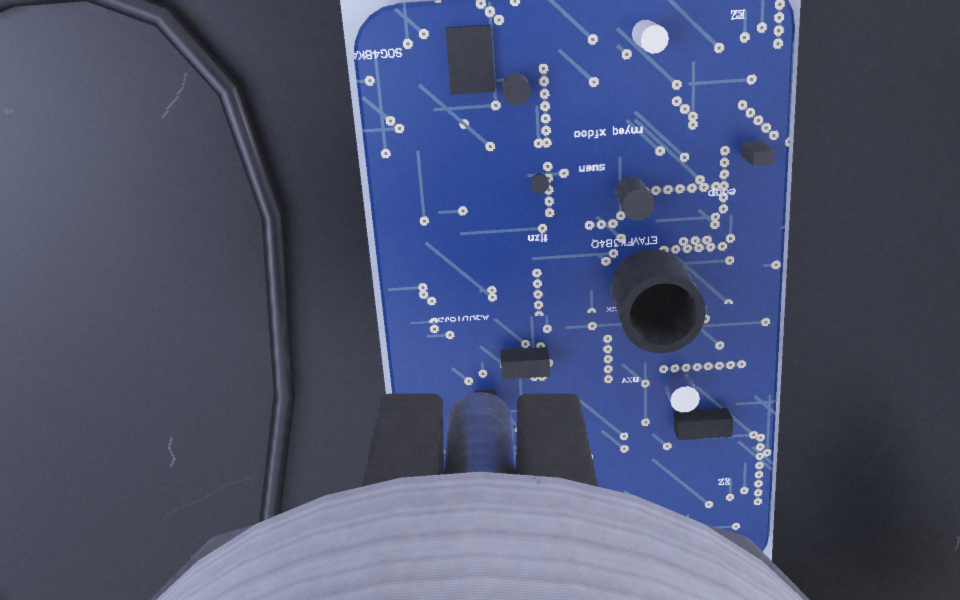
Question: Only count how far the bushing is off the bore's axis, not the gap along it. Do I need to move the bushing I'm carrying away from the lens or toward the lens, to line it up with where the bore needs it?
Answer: I need to move it toward the lens.

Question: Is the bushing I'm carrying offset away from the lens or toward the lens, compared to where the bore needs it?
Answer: It's offset away from the lens.

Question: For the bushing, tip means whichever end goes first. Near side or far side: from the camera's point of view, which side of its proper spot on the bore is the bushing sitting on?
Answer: Far side

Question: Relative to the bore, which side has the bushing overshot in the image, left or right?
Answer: Left

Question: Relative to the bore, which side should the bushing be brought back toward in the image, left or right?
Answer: Right
